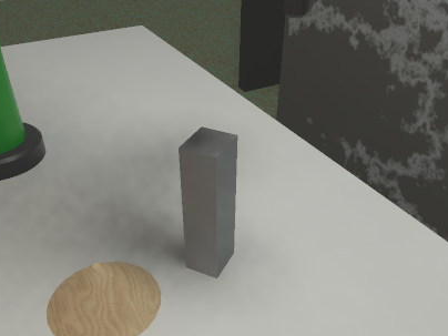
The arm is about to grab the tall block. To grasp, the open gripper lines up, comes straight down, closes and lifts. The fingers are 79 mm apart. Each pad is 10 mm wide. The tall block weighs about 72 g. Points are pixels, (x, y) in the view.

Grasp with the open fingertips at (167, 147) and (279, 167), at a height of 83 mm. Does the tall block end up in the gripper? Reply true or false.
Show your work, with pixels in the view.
Way in: clear.
The fingers overlap it by 19 mm from their tips.
Width at the pads: 25 mm
Once gripped, the pads press on it head-on.
Weight: about 72 g
Center of mass: (209, 206), 14 mm horizontally from the middle of where it's gripped
The pads can hold that.
Answer: true
